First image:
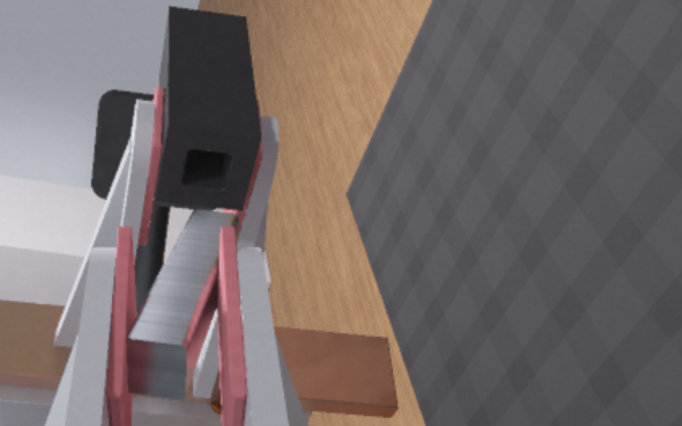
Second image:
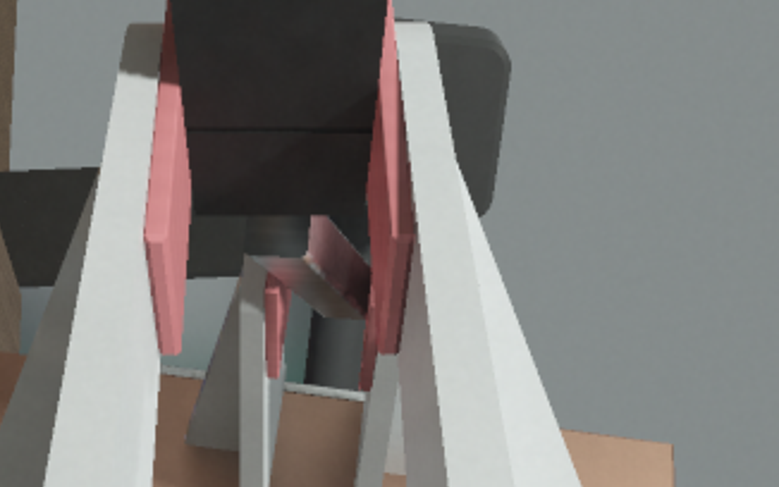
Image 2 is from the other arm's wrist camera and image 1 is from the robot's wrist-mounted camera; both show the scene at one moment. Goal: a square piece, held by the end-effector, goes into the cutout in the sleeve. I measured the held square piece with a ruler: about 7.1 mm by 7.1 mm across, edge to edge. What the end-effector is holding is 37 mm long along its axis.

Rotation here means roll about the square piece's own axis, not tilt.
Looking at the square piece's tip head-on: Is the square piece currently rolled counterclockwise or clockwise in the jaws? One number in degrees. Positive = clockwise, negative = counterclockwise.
-2
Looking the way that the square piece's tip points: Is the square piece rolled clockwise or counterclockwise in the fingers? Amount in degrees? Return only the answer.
Clockwise, 2°
